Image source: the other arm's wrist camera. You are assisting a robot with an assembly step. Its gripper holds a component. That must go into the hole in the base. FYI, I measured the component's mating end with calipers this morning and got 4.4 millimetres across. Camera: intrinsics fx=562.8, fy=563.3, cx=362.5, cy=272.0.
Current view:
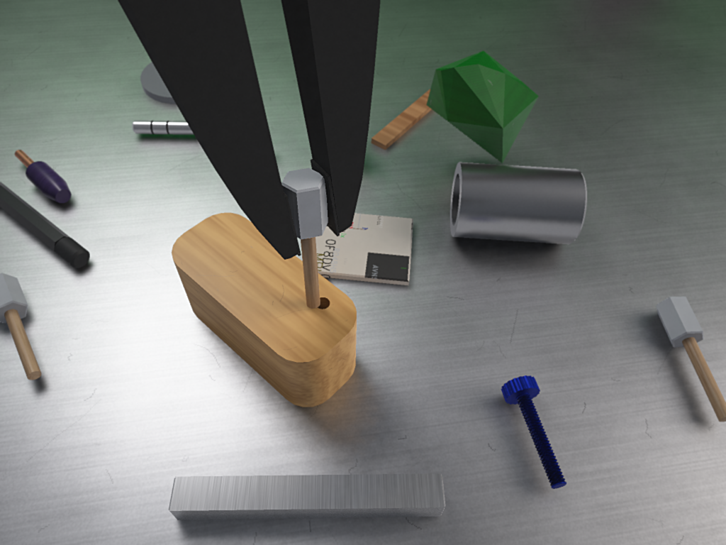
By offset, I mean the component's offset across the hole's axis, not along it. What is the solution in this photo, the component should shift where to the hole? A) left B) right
B
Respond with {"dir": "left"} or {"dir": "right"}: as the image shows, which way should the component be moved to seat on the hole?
{"dir": "right"}
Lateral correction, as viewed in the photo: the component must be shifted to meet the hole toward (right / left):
Right
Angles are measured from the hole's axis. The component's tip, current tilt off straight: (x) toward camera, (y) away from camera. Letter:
x
